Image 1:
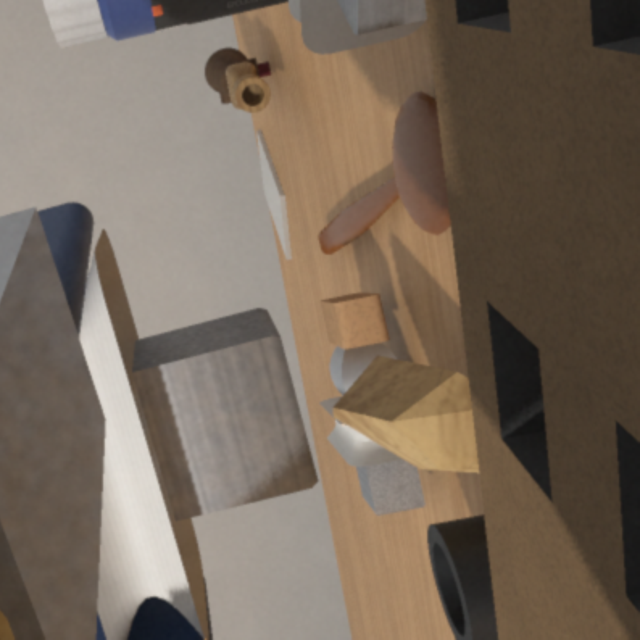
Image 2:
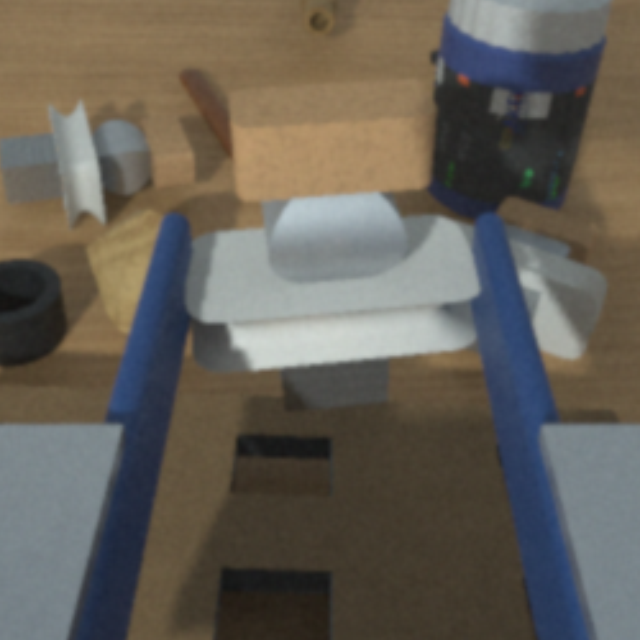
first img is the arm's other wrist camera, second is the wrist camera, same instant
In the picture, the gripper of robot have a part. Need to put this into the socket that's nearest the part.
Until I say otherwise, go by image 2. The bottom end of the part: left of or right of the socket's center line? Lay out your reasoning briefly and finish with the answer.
Tip at x=331, y=381, socket at x=282, y=463
Gap along the axis ≈ 26.7 mm
Pushed straight in, it lands at x=323, y=476
Its miss has a component of 41.4 px right
Scale that way ≈ 4.99 px/mm
Offset = 41.4 / 4.99 = 8.3 mm
Answer: right

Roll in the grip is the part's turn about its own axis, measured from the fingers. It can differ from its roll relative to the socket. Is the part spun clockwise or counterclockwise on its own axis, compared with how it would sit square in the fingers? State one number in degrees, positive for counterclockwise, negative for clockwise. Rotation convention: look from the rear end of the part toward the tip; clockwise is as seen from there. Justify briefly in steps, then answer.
Across its tip, its midline runs from x=284, y=386 to x=378, y=377
Square in the fingers, that would run from x=284, y=381 to x=379, y=381
So it's rolled about 8° counterclockwise
Answer: 8

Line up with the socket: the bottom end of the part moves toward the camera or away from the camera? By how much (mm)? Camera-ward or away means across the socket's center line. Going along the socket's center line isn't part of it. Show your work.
Image 2: tip at x=331, y=381, socket at x=282, y=463
Image 1: tip at x=291, y=391, socket at x=518, y=398
Let g be the gap along the axis, d the offset away from image 2's camera, and s the offset to the right in image 2
s ≈ 8.3 mm
In image 2 it looks 14.5 mm out along the axis: 0.63 g + 0.78 d - 0.03 s = 14.5
In image 1 it looks 23.5 mm out along the axis: 0.95 g + 0.25 d - 0.16 s = 23.5
Solving: g = 26.9 mm, d = -2.8 mm
Answer: away, 2.8 mm

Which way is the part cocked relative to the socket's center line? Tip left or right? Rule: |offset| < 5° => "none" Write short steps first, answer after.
Tip at x=331, y=381
50 mm back along its center line: x=331, y=142
If it were straight, that would be at x=351, y=142
The difference has a component of 20.2 px left
At about 6.76 px/mm, that's 20.2 / 6.76 = 3.0 mm
Its rear end leans asin(3.0 / 50) = 3° that way, so its tip points right
Answer: none

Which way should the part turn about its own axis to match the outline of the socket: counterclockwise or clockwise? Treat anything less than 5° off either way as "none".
clockwise
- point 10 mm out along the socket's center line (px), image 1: x=435, y=414
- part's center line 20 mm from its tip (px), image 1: x=127, y=433
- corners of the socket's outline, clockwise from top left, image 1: x=486, y=300, x=538, y=348, x=552, y=503, x=501, y=439
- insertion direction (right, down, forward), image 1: [0.98, -0.21, -0.07]
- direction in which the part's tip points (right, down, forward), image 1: [0.96, -0.26, -0.09]
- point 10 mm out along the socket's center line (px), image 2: x=284, y=430
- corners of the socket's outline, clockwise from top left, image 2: x=236, y=433, x=332, y=437, x=332, y=496, x=229, y=492
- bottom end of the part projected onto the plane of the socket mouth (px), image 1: x=522, y=346

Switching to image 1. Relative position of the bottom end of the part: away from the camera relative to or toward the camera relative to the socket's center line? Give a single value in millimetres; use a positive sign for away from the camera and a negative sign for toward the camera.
-6.5

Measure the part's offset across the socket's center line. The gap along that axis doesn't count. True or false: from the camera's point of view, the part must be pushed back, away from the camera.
True

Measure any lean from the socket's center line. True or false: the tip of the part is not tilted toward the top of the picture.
False

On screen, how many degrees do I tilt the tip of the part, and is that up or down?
3°, down
